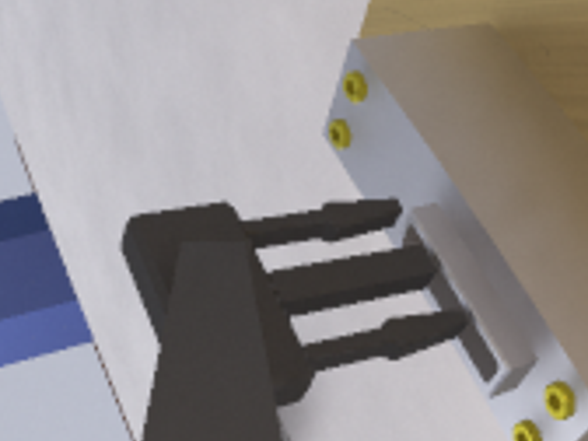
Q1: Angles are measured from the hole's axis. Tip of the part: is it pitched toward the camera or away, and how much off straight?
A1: Away, 5°
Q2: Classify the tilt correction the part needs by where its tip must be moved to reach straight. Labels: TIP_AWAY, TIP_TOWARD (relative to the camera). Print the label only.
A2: TIP_TOWARD
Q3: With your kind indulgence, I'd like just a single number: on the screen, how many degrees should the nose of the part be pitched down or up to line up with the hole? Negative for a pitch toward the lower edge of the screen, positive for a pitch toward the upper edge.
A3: +3°
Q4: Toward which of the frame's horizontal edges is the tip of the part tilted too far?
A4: Toward the bottom edge
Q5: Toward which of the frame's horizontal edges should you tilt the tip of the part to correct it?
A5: Toward the top edge
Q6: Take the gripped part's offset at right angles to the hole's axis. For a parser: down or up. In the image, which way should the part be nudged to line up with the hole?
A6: down
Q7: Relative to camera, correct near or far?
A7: Near
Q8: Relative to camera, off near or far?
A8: Far
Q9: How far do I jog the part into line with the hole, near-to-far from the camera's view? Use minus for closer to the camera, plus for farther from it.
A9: -2.5 mm
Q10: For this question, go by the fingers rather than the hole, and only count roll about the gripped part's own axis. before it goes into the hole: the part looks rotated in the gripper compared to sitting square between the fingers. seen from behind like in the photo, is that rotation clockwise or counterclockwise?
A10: clockwise
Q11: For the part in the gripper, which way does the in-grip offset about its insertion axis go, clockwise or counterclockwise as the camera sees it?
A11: clockwise
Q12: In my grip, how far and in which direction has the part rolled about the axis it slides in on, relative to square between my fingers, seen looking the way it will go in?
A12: 20° clockwise
